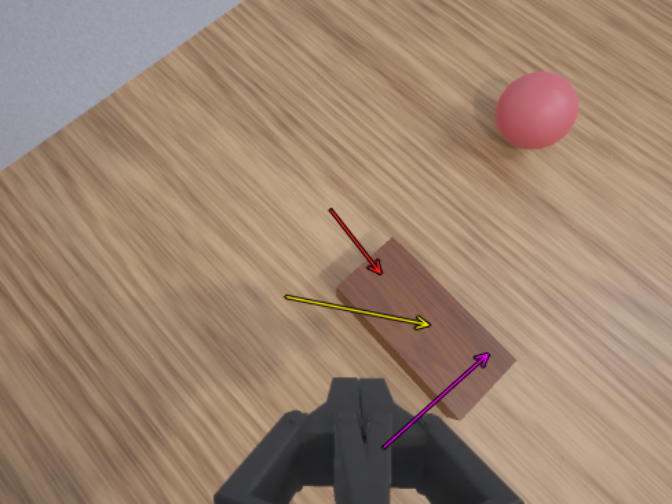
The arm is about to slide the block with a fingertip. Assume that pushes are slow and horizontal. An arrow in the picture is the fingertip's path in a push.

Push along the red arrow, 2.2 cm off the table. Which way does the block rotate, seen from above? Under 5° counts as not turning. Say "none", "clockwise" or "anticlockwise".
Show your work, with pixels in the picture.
The push goes from (330, 210) to (379, 272).
In the picture, it goes mostly down.
The center of mass is at (419, 325).
The push's line passes through the center of mass.
Pushing down, through the center of mass, slides it with almost no turn.
Answer: none
